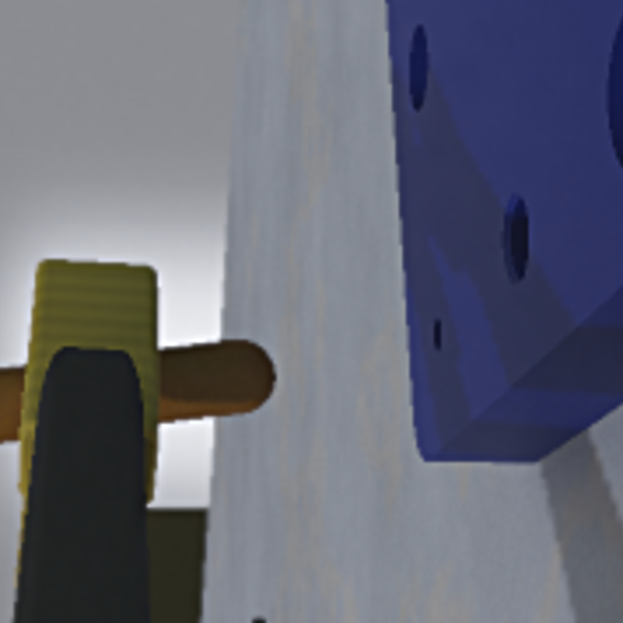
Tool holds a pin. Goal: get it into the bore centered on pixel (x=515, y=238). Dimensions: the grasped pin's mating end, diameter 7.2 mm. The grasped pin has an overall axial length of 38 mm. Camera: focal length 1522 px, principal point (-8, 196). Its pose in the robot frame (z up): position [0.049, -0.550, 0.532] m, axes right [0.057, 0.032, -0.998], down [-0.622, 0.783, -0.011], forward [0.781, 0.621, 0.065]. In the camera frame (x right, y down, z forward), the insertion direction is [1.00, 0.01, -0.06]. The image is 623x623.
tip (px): (274, 371)
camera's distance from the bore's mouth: 15.2 cm
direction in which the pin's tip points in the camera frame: [0.99, -0.13, -0.06]
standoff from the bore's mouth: 23 mm
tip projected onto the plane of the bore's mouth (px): (519, 376)
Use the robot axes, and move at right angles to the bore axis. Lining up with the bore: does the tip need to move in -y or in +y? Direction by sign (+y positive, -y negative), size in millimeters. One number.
-9
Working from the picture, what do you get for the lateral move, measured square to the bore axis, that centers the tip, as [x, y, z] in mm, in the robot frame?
[9.4, -8.9, 0.0]
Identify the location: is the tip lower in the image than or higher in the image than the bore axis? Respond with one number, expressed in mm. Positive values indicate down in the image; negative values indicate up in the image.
13
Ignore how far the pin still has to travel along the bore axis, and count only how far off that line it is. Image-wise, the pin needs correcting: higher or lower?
Higher
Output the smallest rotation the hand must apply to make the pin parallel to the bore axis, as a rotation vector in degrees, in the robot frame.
[6, 5, 0]
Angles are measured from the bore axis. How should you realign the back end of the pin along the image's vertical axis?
Tilt it up
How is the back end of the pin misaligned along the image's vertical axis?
Tilted down
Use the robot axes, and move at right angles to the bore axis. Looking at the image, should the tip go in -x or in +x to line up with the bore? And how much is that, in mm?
9 mm +x
